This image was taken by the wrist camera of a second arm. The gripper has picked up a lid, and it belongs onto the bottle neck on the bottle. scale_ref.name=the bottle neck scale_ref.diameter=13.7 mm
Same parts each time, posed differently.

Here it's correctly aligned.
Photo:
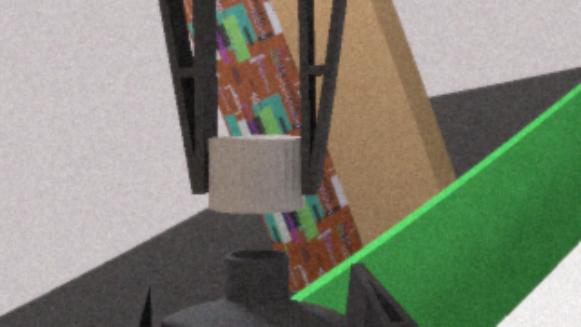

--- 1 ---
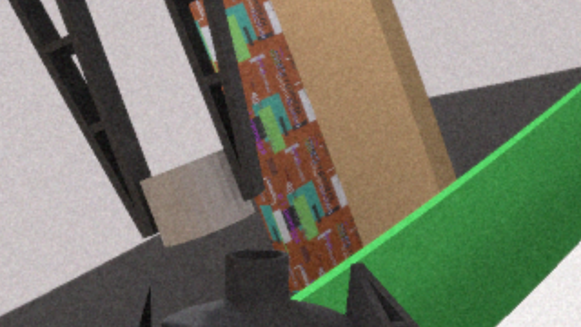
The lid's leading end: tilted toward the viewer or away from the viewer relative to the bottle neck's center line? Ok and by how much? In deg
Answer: toward, 3°
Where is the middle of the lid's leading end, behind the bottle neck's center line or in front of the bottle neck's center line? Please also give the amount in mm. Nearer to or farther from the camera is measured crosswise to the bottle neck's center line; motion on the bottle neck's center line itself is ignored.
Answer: in front, 1.2 mm
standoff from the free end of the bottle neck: 5.8 mm

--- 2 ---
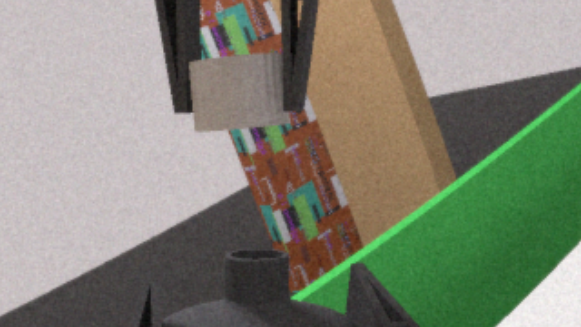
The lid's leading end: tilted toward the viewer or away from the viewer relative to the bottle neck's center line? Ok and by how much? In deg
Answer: toward, 1°
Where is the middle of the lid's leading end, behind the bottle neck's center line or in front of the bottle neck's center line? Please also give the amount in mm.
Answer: behind, 1.3 mm
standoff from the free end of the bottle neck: 27.2 mm

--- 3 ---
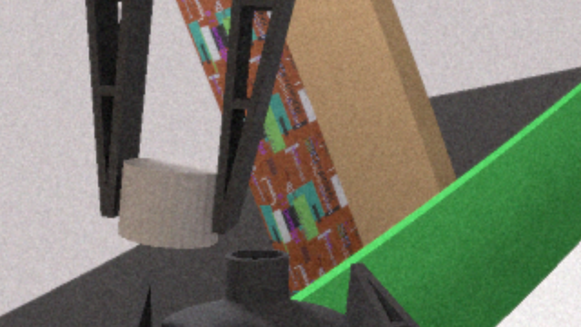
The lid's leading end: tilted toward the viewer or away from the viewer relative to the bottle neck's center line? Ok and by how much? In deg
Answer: away, 3°
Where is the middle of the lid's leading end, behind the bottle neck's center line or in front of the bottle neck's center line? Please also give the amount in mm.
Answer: in front, 7.5 mm
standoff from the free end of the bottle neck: 5.3 mm

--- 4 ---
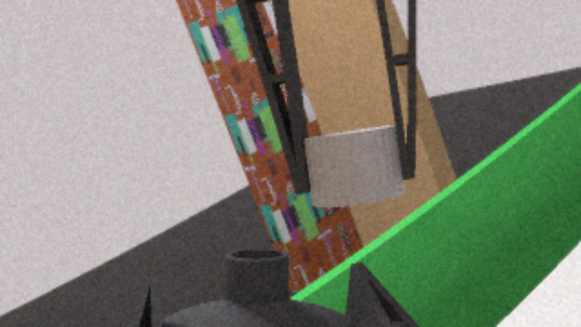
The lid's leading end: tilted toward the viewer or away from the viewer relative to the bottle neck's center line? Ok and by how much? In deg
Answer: toward, 1°
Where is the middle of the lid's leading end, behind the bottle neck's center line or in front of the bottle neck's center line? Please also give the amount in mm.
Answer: behind, 6.6 mm
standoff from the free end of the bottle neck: 10.9 mm
